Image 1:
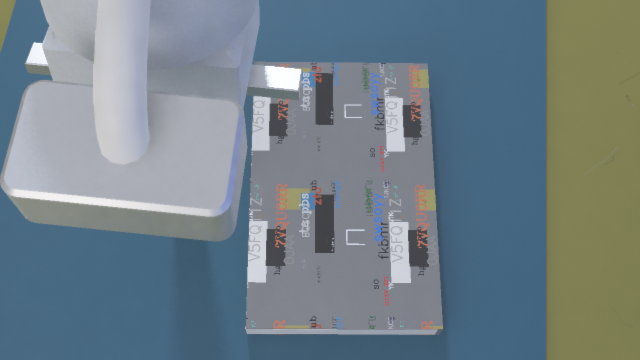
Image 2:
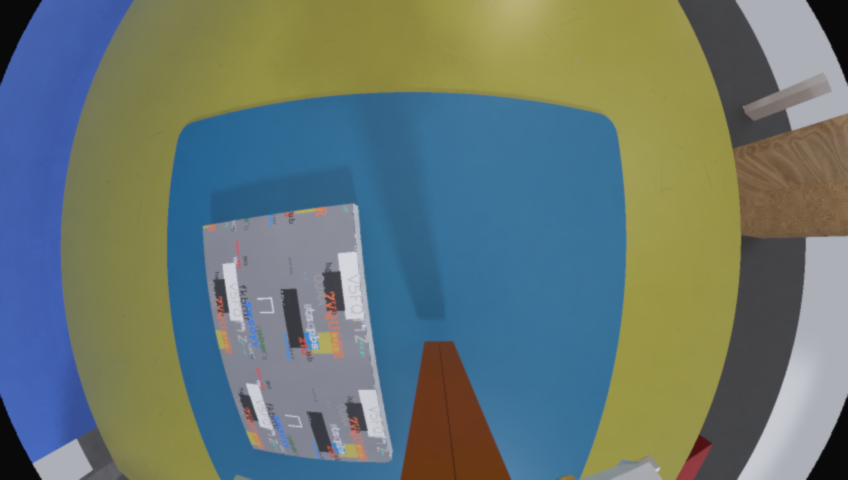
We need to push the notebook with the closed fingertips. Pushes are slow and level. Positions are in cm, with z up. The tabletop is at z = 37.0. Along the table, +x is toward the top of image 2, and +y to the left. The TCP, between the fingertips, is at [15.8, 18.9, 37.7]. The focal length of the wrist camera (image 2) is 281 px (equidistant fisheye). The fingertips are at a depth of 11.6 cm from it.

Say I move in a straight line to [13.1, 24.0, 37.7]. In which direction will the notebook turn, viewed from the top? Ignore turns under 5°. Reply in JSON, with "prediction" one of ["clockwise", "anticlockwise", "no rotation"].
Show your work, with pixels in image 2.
The push goes from [438, 344] to [331, 392].
In image 2, it goes mostly left.
The center of mass is at [289, 350].
The push's line passes below the center of mass.
Pushing left, below the center of mass, turns it clockwise.
Answer: {"prediction": "clockwise"}
